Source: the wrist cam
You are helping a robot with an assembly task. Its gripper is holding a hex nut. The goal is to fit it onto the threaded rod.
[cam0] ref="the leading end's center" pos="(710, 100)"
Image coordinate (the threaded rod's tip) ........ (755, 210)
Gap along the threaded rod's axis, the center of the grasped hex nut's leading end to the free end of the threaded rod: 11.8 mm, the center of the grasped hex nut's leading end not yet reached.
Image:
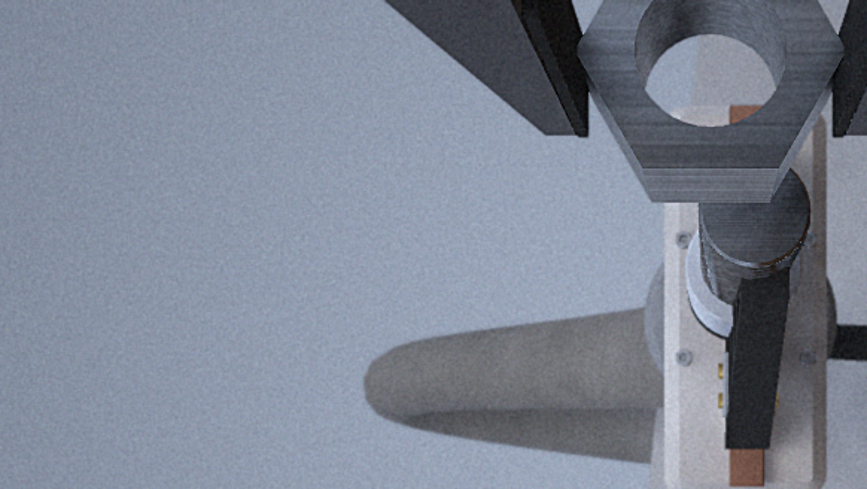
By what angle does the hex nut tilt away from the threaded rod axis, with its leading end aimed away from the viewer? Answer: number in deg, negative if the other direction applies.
0
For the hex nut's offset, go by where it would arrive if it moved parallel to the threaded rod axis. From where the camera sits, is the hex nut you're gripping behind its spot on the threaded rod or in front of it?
Behind
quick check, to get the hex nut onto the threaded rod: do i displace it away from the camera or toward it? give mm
toward the camera, 13.3 mm
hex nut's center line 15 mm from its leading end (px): (710, 57)
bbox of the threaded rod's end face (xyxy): [702, 157, 807, 262]
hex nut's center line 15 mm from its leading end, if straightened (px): (710, 57)
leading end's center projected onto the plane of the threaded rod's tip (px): (710, 128)
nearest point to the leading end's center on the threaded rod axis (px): (759, 189)
